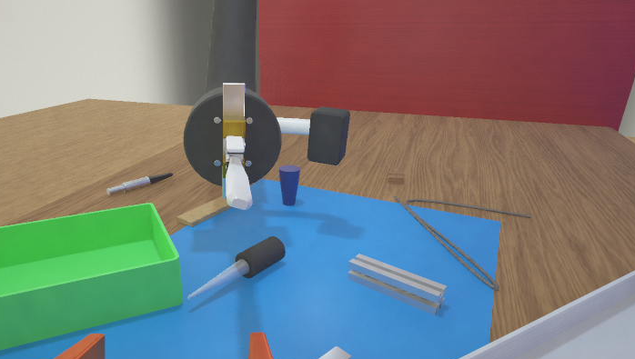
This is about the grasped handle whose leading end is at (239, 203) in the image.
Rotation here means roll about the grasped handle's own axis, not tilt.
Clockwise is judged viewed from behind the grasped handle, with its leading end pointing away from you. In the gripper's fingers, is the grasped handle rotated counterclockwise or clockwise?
Counterclockwise
